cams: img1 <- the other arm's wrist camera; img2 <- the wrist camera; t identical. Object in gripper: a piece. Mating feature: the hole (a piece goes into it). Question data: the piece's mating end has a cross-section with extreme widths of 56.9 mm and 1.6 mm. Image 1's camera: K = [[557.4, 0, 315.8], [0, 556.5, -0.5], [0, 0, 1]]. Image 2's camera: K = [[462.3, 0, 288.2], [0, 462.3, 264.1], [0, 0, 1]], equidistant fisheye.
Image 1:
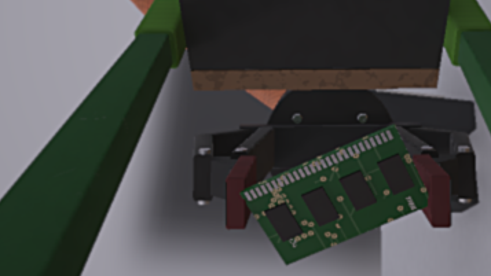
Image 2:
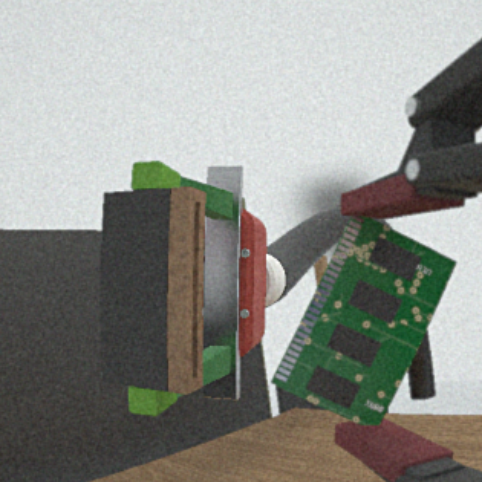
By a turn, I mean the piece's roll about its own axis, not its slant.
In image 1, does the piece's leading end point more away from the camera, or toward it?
Toward

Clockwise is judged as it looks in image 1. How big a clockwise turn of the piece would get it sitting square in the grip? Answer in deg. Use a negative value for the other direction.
3.6

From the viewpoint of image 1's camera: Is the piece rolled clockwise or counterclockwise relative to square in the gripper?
Counterclockwise

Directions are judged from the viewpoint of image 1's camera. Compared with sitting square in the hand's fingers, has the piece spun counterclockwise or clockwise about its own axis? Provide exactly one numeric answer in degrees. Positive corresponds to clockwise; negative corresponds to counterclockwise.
-3.6
